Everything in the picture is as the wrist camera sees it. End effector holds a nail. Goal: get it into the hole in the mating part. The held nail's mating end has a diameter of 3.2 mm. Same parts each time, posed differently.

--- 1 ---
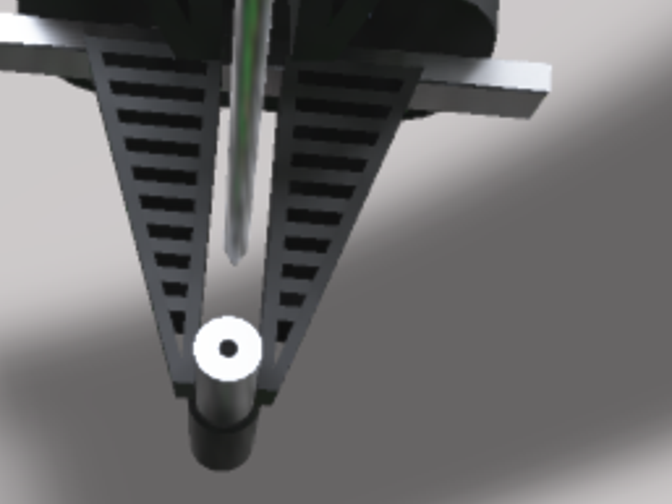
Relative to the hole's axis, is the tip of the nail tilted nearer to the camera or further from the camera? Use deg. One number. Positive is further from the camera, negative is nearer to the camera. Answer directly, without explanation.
0.0
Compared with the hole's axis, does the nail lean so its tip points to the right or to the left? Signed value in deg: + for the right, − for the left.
0.0
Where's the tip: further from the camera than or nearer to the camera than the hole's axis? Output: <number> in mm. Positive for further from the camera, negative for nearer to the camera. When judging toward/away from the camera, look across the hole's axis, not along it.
0

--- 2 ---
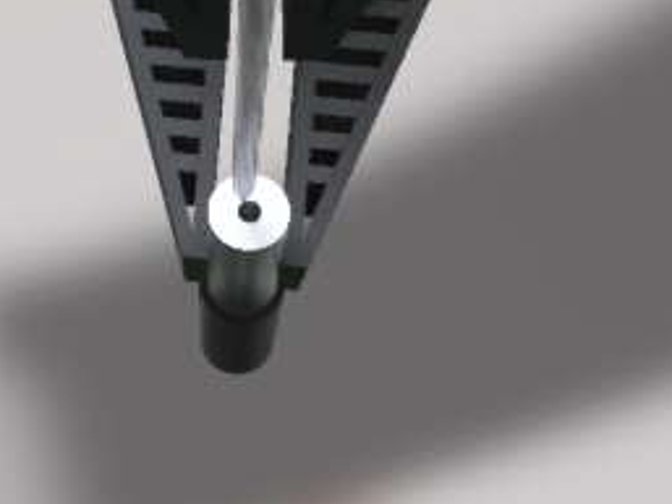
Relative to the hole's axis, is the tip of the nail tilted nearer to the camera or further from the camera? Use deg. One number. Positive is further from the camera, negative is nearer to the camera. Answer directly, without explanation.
+7.6
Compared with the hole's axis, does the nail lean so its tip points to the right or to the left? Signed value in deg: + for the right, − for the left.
0.0
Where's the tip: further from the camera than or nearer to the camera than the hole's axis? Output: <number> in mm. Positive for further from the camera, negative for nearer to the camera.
+1

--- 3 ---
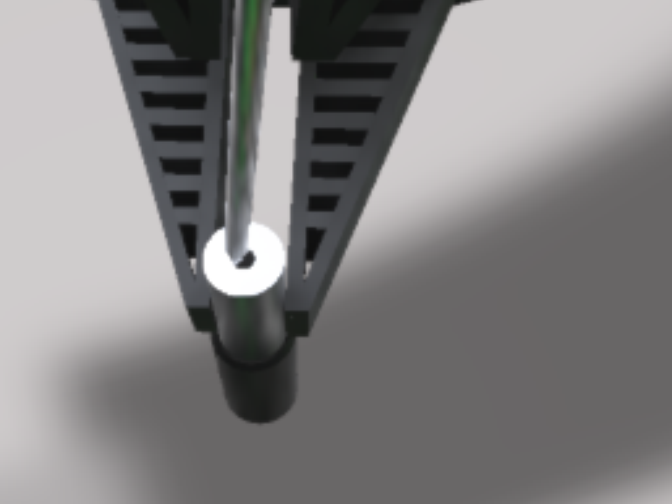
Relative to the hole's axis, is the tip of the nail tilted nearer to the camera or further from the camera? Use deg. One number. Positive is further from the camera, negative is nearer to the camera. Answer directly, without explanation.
+0.9
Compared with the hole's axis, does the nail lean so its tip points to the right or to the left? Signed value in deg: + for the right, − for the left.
-6.3
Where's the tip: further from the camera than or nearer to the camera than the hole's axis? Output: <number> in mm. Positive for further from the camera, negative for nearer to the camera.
-2

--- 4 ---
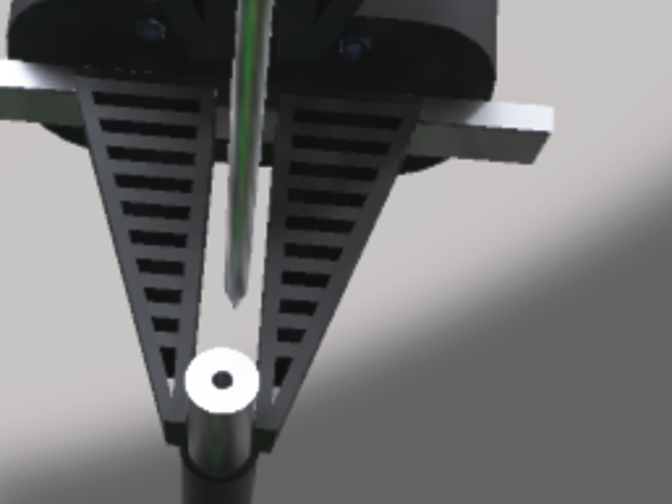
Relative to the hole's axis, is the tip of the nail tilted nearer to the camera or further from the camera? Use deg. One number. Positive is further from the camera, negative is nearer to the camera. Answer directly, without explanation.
0.0
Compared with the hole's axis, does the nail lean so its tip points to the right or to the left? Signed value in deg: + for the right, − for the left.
0.0
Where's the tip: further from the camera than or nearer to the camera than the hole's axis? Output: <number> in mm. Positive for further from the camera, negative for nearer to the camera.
0

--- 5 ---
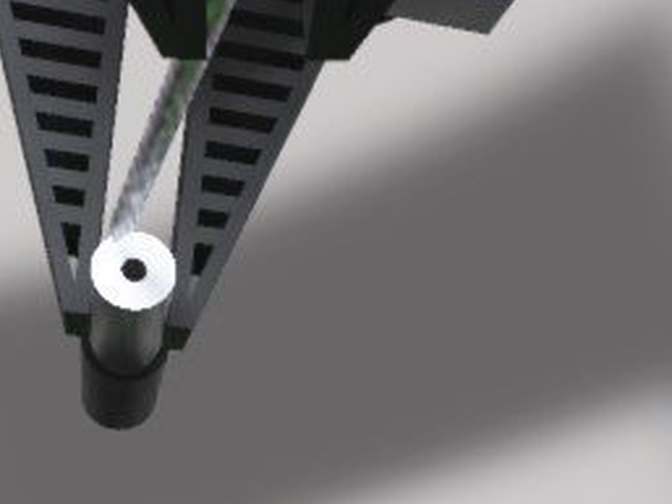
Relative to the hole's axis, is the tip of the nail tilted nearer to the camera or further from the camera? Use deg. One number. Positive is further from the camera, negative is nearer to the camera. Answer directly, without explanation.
+1.0
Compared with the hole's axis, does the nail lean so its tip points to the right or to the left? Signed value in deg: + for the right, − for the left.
-8.7
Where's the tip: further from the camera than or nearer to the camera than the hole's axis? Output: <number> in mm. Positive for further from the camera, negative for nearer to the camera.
+4

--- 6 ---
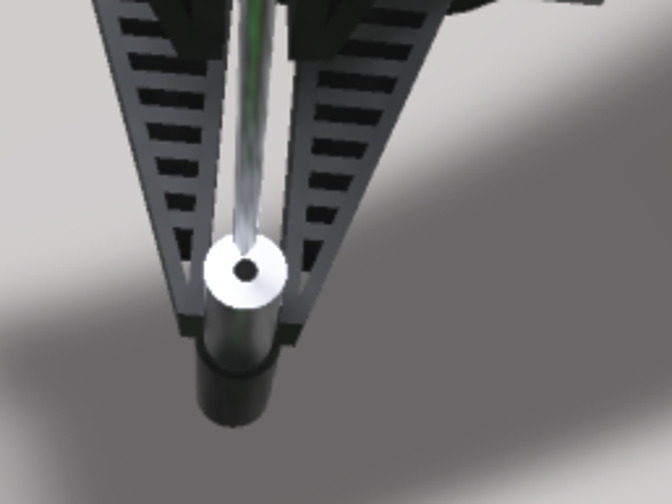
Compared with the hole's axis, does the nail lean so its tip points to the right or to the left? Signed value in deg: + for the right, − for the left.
+1.1
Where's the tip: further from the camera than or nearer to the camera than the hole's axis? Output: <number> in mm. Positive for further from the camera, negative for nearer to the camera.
+2

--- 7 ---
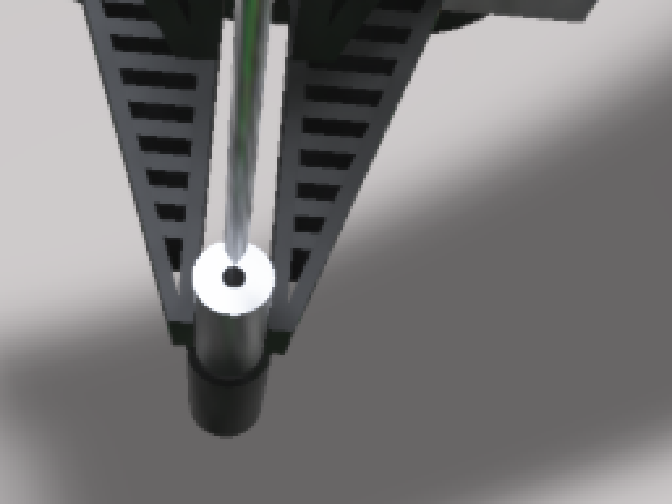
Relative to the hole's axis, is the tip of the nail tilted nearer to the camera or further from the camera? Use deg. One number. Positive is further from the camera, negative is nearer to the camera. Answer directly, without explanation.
0.0
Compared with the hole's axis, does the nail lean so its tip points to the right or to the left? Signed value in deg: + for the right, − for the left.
-0.3
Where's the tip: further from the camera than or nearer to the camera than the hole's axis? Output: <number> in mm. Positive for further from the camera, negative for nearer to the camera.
0

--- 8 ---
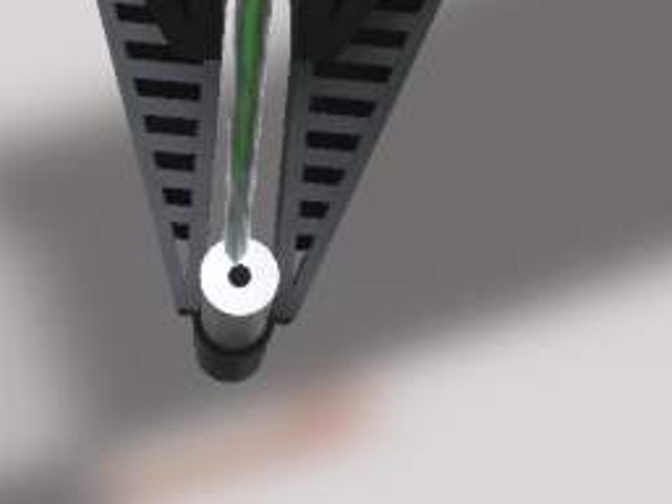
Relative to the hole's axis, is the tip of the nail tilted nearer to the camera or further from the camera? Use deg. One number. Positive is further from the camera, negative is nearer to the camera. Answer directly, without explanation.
-11.7
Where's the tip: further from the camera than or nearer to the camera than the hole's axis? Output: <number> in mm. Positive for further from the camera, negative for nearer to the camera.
-1
